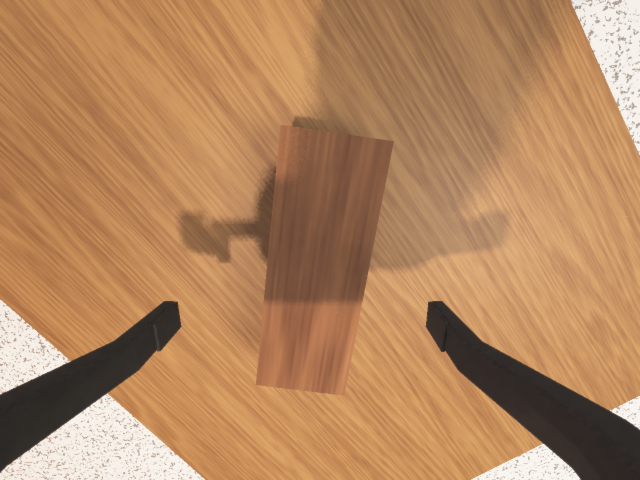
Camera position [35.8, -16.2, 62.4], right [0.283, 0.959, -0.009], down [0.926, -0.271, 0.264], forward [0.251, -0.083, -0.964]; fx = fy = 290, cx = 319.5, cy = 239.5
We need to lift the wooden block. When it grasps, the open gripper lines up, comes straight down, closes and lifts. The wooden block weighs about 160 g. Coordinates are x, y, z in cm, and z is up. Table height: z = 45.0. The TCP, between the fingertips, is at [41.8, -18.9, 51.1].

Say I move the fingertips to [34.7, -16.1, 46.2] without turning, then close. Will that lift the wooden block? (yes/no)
yes
